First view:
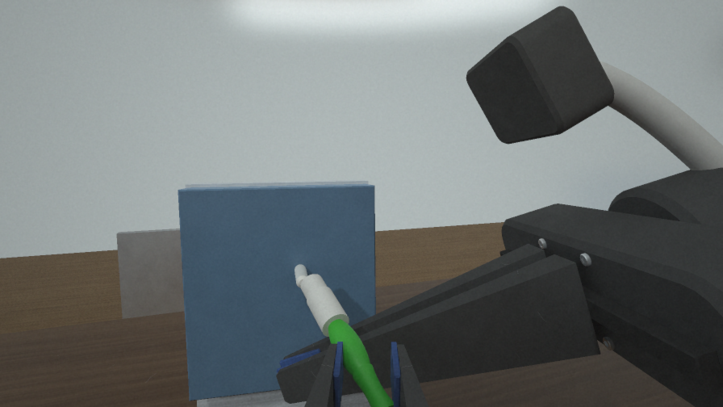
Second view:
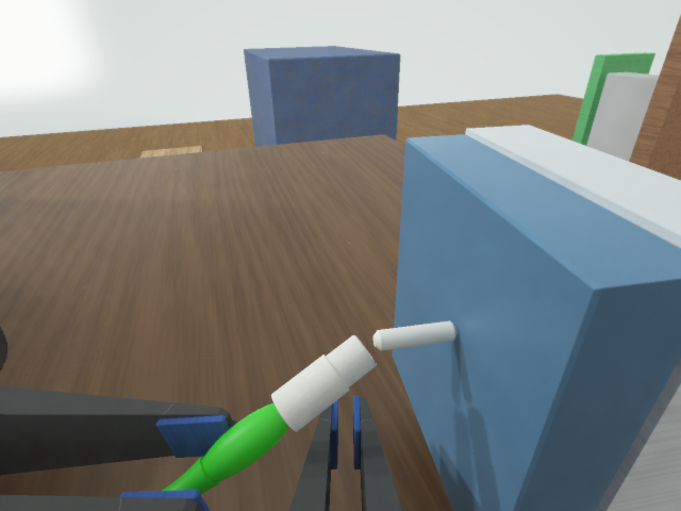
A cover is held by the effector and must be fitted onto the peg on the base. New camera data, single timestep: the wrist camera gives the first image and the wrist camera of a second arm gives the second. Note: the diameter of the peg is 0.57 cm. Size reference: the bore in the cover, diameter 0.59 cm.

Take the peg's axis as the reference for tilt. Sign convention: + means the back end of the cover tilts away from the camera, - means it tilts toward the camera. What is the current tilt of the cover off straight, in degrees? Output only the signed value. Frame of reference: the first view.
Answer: +28
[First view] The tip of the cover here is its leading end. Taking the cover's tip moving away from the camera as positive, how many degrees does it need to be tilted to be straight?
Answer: 28°
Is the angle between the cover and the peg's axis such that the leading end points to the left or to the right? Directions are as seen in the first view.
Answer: left
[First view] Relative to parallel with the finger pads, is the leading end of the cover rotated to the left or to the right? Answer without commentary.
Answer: left
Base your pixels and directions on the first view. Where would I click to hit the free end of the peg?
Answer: (302, 282)
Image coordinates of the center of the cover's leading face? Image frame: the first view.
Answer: (311, 282)
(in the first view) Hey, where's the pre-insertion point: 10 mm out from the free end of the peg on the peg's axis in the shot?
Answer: (304, 289)
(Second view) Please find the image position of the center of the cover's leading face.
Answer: (365, 349)
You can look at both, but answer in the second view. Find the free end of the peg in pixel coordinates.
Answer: (374, 341)
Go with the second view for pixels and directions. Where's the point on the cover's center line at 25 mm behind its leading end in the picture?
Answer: (288, 409)
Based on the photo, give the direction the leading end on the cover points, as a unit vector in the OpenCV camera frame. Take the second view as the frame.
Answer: [0.80, -0.58, 0.15]
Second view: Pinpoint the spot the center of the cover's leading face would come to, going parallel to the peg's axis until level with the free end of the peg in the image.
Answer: (377, 348)
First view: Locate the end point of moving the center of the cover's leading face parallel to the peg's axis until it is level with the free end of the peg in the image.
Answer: (310, 280)
